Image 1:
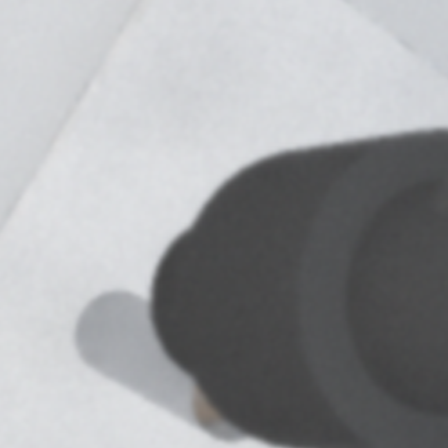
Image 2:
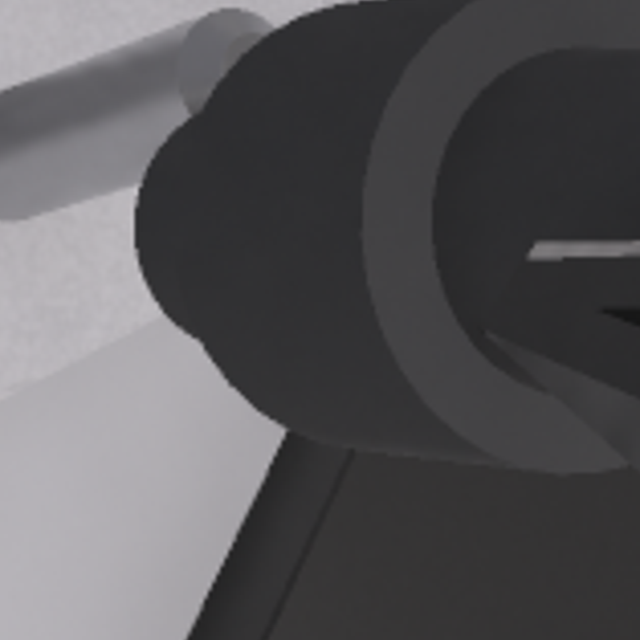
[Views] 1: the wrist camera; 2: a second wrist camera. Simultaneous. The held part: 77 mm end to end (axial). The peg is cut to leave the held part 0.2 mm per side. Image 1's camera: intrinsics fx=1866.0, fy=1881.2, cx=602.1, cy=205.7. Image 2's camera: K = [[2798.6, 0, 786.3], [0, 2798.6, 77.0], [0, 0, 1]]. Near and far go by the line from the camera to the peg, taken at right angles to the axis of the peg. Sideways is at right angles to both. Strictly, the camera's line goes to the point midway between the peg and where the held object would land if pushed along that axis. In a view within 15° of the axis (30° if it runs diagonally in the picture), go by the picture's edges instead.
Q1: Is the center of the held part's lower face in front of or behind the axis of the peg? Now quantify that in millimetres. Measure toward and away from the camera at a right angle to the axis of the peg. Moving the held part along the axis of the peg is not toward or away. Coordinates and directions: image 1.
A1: In front, 7.6 mm
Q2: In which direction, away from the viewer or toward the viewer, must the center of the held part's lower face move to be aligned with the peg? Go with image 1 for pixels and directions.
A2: Away
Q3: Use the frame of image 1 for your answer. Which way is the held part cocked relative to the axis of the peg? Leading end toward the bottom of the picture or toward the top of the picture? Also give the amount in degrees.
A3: Down, 10 deg
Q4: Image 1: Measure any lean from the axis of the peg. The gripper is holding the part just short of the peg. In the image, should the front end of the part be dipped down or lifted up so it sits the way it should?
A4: up
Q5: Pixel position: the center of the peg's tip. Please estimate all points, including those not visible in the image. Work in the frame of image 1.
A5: (246, 399)
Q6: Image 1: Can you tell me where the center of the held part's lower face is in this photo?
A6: (228, 300)
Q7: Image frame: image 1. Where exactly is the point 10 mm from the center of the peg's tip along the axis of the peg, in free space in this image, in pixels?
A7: (295, 424)
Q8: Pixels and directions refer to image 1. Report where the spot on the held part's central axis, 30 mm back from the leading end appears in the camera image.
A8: (398, 297)
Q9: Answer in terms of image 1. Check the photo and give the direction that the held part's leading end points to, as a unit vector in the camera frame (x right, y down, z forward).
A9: [-0.60, 0.05, 0.80]
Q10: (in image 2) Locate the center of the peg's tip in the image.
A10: (257, 72)
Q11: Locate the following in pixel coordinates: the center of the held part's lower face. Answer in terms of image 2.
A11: (250, 226)
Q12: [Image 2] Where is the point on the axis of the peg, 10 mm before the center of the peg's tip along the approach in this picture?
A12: (349, 41)
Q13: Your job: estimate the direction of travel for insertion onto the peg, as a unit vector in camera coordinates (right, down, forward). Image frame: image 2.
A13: [-0.69, 0.19, 0.70]
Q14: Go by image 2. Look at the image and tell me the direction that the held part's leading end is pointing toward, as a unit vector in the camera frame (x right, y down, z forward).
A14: [-0.60, 0.05, 0.80]
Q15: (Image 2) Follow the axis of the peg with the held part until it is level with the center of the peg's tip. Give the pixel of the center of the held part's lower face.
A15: (226, 232)
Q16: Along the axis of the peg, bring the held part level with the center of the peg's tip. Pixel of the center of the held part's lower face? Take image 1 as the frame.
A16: (215, 295)
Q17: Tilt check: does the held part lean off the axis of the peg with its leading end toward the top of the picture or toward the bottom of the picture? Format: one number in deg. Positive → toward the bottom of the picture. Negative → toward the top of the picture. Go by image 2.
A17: -6
